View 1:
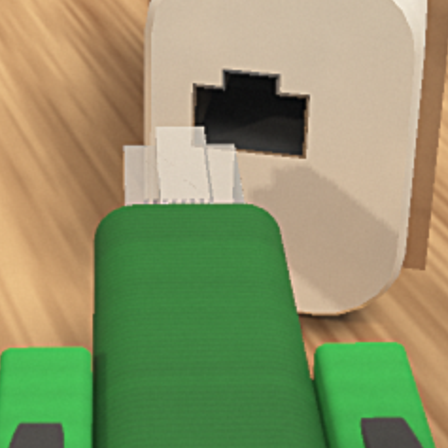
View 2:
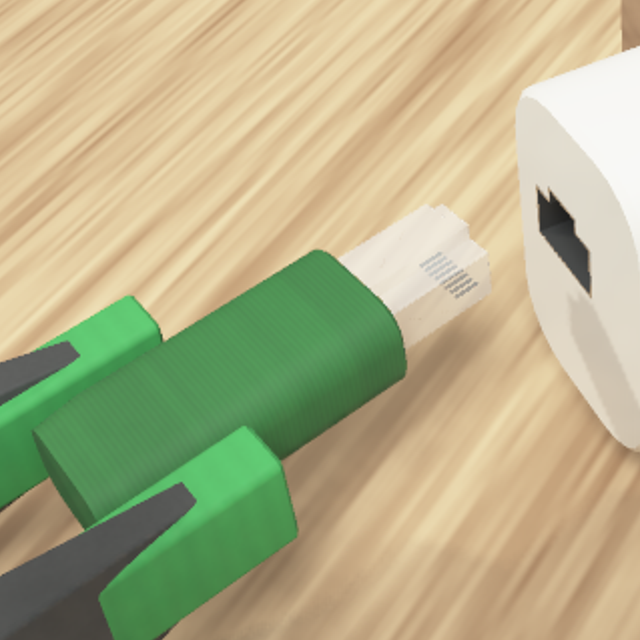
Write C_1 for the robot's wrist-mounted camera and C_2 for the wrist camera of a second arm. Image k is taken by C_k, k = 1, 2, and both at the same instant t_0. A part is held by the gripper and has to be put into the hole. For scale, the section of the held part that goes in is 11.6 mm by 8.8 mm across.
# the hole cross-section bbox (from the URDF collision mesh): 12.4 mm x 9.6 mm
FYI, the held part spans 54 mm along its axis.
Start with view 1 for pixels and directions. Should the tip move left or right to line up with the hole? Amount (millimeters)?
5.6 mm right
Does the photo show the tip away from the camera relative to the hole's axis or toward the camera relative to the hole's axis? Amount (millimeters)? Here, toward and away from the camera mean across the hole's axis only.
2.3 mm away
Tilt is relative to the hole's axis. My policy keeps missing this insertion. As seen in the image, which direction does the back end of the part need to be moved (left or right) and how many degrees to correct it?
Left, 13 degrees
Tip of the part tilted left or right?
Left
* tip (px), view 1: (178, 170)
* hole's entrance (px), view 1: (249, 121)
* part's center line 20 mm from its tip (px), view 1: (189, 284)
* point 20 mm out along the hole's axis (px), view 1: (221, 216)
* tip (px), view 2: (460, 246)
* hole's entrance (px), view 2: (563, 240)
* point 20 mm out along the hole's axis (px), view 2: (412, 300)
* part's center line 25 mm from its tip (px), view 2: (292, 355)
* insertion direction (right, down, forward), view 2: [0.92, -0.31, 0.26]
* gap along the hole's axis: 11.0 mm
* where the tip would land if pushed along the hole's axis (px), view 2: (540, 215)
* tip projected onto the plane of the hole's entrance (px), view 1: (196, 121)
